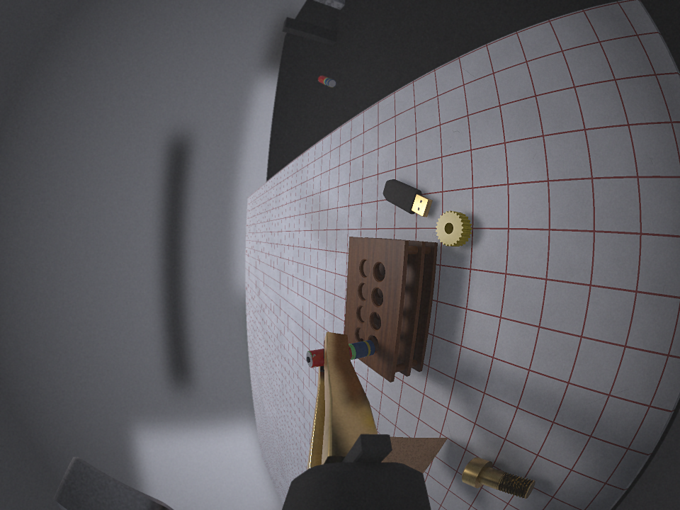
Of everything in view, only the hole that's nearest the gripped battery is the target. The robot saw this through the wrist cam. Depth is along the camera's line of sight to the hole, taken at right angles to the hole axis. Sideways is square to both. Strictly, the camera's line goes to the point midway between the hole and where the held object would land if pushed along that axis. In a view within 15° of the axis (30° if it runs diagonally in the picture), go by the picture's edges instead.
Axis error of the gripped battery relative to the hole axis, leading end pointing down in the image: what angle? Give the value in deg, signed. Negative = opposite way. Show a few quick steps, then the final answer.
Leading end at [370, 347]
30 mm back along its center line: [330, 355]
If it were straight, that would be at [330, 355]
The difference has a component of 0.0 px down in the image
At about 1.61 px/mm, that's 0.0 / 1.61 = 0.0 mm
Its rear end leans asin(0.0 / 30) = 0° that way
=> 0
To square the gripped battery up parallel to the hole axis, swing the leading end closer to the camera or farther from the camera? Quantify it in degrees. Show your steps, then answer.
If it were straight, the gripped battery would be seen about 57° from end-on
It's seen about 57° from end-on
Its rear end leans 57 - 57 = 0°
=> 0°
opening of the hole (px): [373, 344]
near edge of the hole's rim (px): [377, 343]
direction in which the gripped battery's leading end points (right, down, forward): [0.88, 0.00, 0.48]
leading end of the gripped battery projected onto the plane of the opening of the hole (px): [375, 346]
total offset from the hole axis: 2.6 mm
